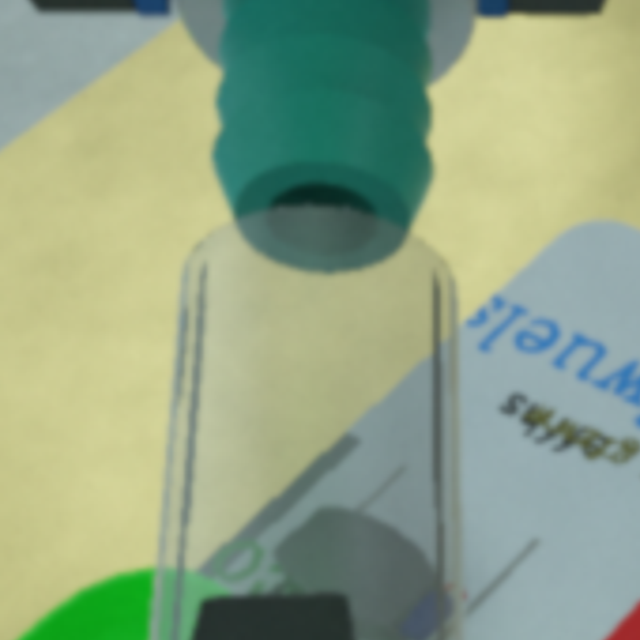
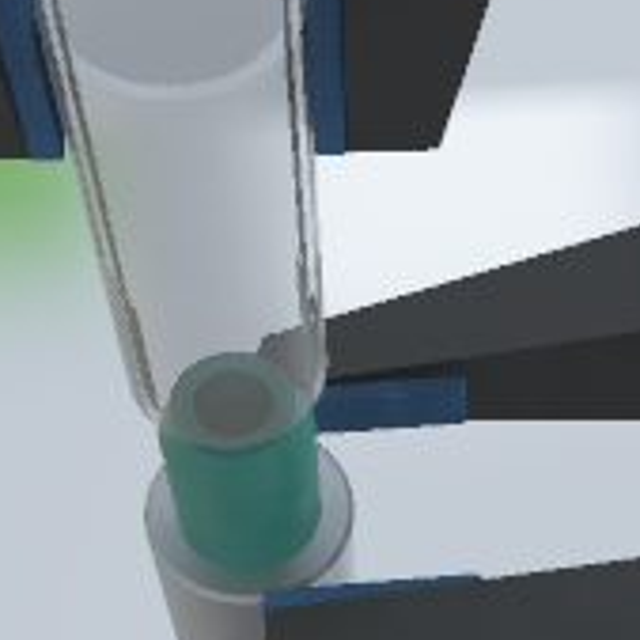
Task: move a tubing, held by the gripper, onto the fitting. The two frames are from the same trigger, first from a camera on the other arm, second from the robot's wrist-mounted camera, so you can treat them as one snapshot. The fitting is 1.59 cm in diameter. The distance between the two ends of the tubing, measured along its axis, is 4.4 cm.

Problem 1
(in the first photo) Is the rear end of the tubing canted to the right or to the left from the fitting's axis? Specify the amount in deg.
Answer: left, 0.4°
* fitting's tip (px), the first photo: [323, 220]
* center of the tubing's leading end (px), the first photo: [321, 292]
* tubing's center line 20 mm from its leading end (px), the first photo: [313, 547]
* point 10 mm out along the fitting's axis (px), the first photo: [320, 335]
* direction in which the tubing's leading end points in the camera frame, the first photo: [-0.07, -0.88, 0.47]
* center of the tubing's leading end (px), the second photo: [227, 366]
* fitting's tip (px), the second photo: [232, 403]
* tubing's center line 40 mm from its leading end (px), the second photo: [177, 39]
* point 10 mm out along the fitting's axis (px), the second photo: [223, 343]
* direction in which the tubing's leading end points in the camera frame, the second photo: [-0.07, 0.42, 0.91]
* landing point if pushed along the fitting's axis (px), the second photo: [233, 404]
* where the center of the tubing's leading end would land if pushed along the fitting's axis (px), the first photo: [323, 219]

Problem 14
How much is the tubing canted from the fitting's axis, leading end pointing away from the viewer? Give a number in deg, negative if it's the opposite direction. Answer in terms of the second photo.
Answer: -0.4

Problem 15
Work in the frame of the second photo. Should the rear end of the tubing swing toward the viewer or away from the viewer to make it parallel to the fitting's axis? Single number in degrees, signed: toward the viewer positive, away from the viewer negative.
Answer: 0.4
